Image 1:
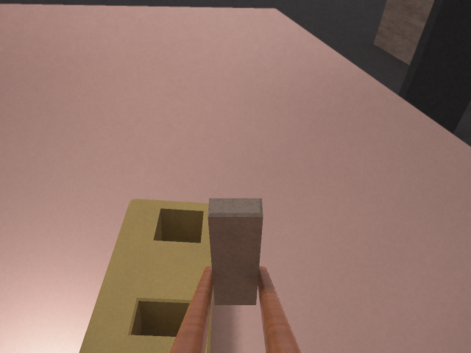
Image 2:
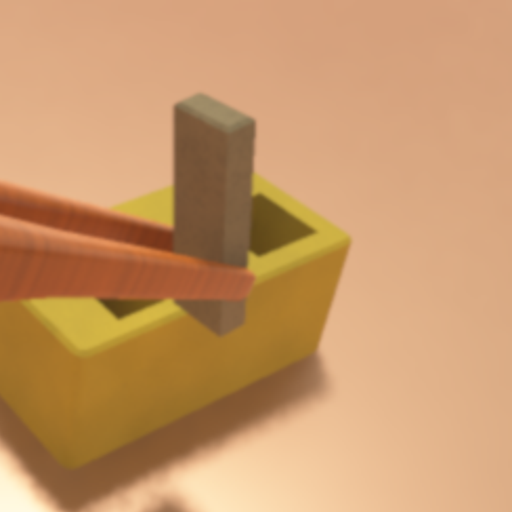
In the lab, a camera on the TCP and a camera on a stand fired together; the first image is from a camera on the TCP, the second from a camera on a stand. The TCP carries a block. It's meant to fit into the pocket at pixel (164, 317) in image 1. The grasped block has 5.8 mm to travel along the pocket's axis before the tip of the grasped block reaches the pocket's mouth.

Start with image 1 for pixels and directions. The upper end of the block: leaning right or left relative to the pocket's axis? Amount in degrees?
5.2 deg left
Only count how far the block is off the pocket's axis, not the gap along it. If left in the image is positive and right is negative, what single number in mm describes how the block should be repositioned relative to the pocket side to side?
+26.4 mm
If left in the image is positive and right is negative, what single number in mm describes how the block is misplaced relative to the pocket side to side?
-26.4 mm
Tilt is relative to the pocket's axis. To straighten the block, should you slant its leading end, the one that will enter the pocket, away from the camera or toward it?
toward
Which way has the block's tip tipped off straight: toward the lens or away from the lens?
Away from the lens, by 6.0°.
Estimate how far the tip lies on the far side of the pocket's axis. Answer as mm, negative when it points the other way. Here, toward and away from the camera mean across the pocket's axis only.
5.5
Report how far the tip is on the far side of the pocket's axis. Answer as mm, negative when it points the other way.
5.5
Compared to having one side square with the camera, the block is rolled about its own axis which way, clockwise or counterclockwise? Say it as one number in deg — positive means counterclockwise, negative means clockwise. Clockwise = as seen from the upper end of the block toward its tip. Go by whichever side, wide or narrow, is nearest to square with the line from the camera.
0.0
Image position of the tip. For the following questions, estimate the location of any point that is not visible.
[235, 297]
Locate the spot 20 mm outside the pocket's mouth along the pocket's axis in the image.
[163, 284]
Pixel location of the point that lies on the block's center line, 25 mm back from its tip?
[235, 260]
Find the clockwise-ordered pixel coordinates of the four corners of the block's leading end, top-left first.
[217, 290], [253, 290], [253, 304], [217, 304]
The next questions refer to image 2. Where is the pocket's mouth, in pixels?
[113, 282]
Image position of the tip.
[208, 316]
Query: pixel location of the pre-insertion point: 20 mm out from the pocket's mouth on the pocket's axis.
[122, 215]
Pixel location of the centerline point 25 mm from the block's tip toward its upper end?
[210, 225]
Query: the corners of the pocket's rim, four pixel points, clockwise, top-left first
[63, 266], [108, 249], [165, 298], [118, 317]
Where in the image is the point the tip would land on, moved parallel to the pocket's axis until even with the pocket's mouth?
[204, 335]
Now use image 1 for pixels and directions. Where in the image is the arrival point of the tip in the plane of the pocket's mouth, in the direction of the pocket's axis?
[234, 306]
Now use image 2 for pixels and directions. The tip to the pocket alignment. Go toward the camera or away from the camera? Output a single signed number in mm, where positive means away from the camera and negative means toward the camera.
13.9
